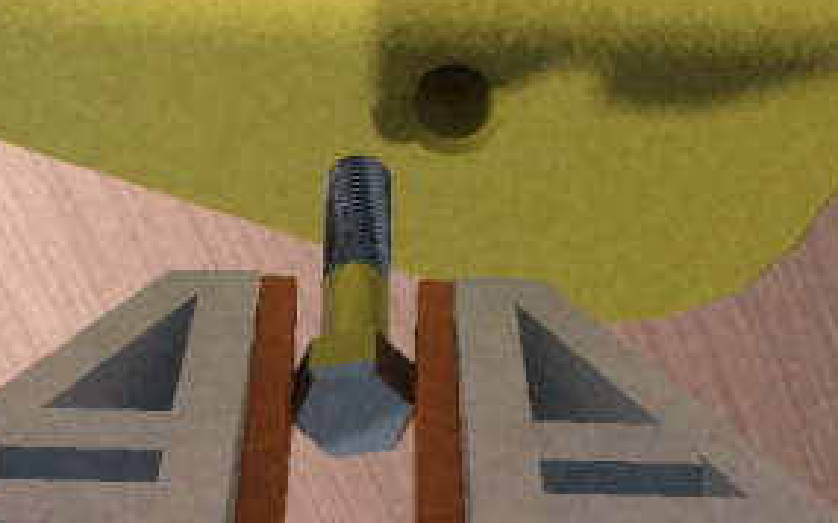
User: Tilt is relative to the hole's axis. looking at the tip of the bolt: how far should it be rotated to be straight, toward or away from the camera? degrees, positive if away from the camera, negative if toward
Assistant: +7°
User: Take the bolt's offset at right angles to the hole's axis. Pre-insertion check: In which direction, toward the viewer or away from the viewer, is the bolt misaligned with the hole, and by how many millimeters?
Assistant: Away from the viewer, 2.1 mm
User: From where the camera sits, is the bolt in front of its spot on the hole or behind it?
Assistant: behind
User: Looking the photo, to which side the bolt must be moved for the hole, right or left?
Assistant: Right
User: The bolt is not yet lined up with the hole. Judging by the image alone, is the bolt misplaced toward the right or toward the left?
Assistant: Toward the left
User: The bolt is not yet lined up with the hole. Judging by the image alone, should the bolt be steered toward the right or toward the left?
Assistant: Toward the right
